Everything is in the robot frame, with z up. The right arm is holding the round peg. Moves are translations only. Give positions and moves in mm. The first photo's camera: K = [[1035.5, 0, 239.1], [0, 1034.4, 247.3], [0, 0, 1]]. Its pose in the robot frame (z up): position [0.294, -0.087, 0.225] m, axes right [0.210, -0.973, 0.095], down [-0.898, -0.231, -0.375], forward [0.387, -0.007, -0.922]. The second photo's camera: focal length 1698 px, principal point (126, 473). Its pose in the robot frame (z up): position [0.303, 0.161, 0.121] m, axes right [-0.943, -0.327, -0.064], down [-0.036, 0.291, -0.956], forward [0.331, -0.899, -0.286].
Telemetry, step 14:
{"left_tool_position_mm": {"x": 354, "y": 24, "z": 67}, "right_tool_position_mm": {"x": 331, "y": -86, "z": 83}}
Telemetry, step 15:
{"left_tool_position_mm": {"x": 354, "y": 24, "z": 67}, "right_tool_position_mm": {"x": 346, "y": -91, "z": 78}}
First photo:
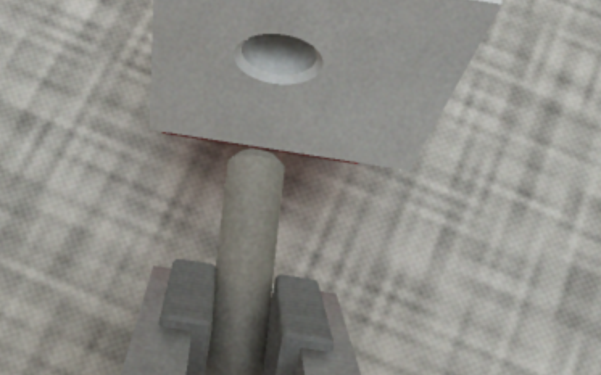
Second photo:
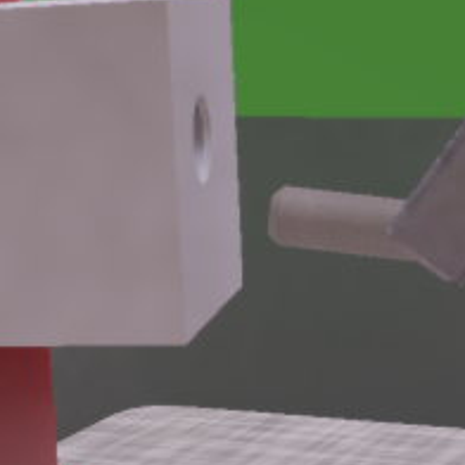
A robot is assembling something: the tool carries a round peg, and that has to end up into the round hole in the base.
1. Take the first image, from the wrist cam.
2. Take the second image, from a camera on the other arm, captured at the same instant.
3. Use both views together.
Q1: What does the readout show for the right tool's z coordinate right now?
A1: 78

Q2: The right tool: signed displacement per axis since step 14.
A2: {"x": 15, "y": -5, "z": -5}
